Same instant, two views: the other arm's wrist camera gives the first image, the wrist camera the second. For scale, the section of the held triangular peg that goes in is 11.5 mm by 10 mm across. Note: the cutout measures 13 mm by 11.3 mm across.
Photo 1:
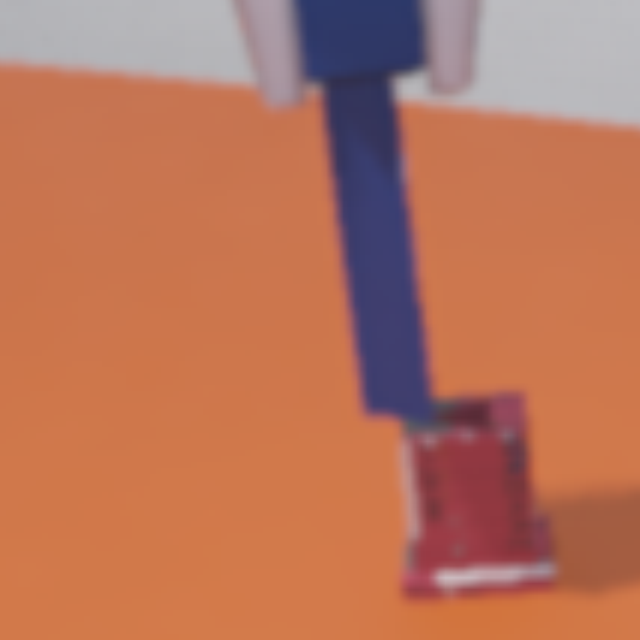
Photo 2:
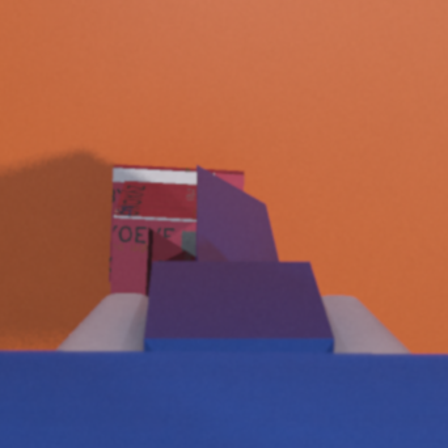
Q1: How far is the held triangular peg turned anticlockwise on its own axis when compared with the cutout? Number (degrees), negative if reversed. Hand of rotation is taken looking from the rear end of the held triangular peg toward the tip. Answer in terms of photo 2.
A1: 3
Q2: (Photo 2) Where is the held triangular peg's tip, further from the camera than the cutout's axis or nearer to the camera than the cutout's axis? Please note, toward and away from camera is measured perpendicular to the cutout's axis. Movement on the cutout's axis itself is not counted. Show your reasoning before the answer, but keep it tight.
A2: Photo 2: tip at (219, 203), cutout at (171, 270)
Photo 1: tip at (410, 410), cutout at (464, 415)
Let g be the gap along the axis, d the offset away from photo 2's camera, and s the offset to the right in photo 2
s ≈ 6.5 mm
In photo 2 it looks -10.0 mm out along the axis: 0.32 g + 0.95 d - 0.06 s = -10.0
In photo 1 it looks 1.4 mm out along the axis: 0.92 g + 0.39 d + 0.02 s = 1.4
Solving: g = 6.6 mm, d = -12.3 mm
So: Nearer
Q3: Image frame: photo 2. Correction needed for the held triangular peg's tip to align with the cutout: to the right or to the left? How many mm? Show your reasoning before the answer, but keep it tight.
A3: Tip at (219, 203), cutout at (171, 270)
Gap along the axis ≈ 6.6 mm
Pushed straight in, it lands at (219, 192)
Its miss has a component of 43.6 px to the right
Scale that way ≈ 6.7 px/mm
Offset = 43.6 / 6.7 = 6.5 mm
So: Left, 6.5 mm
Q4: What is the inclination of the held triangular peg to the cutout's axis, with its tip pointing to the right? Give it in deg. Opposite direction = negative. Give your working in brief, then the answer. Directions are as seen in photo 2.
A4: Tip at (219, 203)
50 mm back along its center line: (230, 338)
If it were straight, that would be at (222, 336)
The difference has a component of 8.0 px to the right
At about 10.09 px/mm, that's 8.0 / 10.09 = 0.8 mm
Its rear end leans asin(0.8 / 50) = 1° that way, so its tip points to the left
So: -1
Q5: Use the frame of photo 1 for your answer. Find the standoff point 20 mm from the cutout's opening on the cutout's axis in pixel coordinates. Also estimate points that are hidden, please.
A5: (451, 286)
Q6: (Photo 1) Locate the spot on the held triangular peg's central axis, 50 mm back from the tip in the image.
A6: (366, 58)
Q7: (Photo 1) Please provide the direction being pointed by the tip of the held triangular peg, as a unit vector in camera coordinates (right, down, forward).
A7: [0.09, 0.93, 0.35]
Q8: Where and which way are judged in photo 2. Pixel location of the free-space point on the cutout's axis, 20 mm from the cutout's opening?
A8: (166, 318)
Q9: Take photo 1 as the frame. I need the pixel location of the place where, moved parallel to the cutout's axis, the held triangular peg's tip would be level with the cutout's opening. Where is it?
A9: (415, 454)
